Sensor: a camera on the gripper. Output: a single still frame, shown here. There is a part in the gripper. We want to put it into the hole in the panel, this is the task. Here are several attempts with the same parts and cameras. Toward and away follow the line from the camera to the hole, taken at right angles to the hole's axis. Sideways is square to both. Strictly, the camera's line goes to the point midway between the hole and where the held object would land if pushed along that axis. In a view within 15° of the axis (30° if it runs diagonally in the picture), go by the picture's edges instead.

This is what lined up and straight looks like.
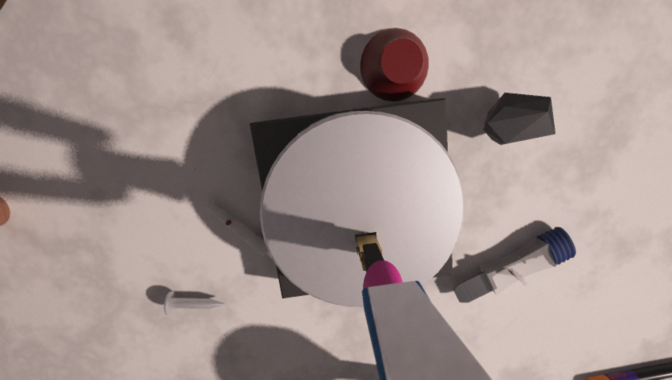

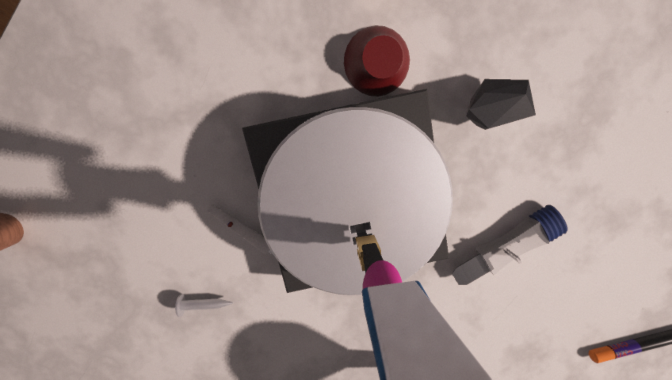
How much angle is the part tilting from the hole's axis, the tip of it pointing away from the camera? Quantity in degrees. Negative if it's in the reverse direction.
0

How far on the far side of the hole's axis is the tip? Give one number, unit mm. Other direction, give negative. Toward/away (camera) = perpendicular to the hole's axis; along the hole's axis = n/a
2

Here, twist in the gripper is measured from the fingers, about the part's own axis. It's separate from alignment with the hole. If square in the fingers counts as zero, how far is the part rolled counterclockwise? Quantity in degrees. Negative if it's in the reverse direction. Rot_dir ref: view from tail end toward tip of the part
0
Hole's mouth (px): [361, 233]

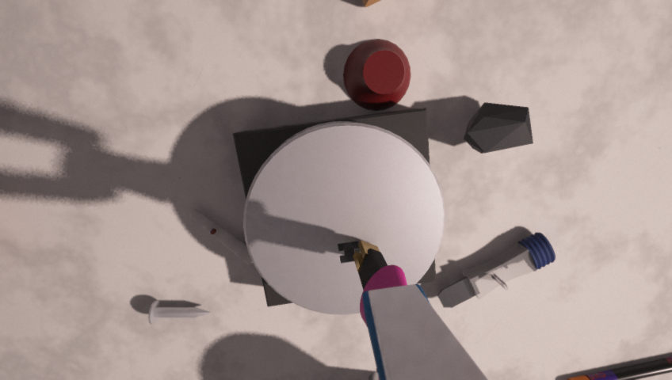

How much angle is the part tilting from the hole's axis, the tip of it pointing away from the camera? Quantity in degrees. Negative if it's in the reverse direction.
3

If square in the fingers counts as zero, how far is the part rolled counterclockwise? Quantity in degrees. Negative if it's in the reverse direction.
-30
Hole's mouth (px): [349, 252]

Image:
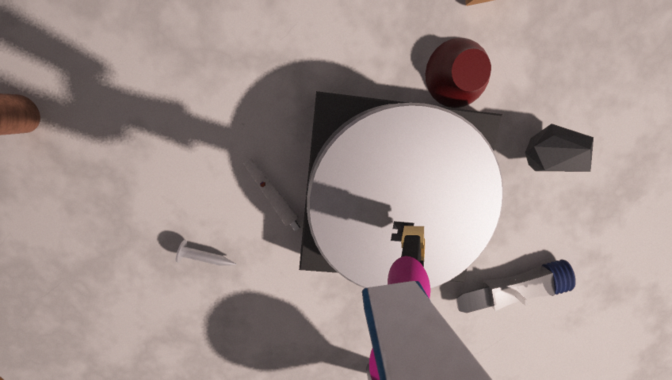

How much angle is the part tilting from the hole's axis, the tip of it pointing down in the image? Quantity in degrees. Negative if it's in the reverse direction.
-5

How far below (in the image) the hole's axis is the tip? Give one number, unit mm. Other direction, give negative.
-3

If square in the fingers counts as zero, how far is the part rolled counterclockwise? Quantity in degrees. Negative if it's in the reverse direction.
0
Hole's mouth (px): [402, 231]

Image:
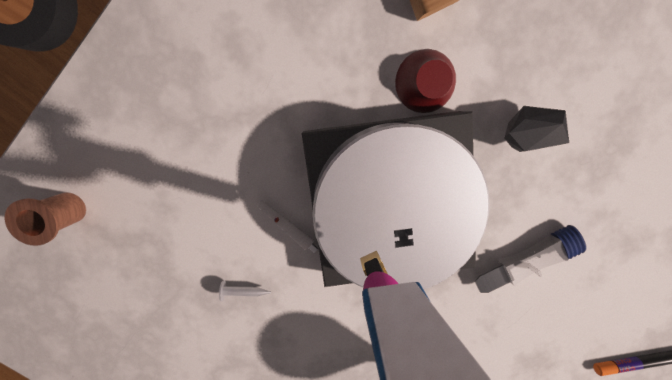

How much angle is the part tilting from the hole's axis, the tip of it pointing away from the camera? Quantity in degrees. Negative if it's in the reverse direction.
7

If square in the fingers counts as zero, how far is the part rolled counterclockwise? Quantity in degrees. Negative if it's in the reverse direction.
18
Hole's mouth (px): [403, 238]

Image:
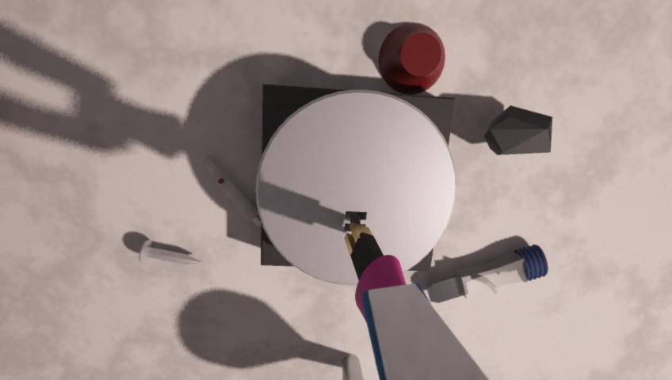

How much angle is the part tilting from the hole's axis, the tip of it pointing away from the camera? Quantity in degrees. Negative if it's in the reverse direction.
-6

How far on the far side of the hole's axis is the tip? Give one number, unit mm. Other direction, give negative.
3

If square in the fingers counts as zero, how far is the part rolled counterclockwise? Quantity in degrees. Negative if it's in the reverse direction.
-28
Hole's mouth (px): [355, 221]

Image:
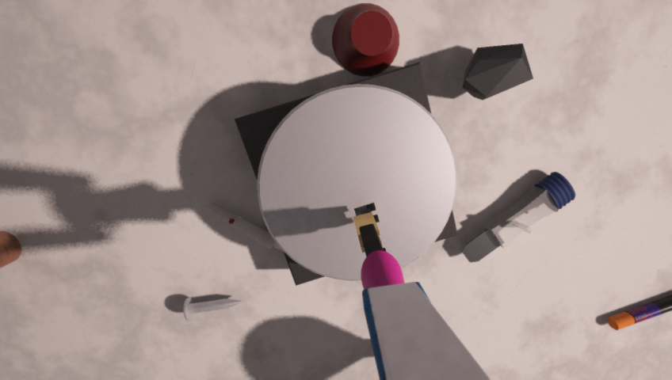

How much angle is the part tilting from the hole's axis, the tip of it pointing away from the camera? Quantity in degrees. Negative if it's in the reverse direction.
-8

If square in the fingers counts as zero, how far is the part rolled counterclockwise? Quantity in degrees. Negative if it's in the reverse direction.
7
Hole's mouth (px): [366, 215]

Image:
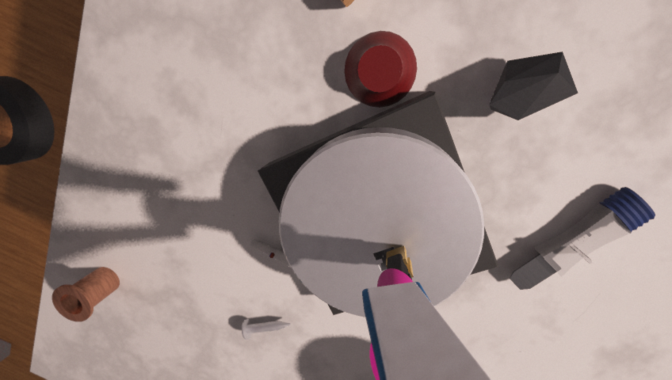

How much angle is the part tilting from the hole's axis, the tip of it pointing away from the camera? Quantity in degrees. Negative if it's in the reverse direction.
9

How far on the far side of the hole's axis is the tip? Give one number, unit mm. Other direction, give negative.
-2

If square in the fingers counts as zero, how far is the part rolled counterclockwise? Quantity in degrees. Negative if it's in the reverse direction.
18
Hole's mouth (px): [387, 259]
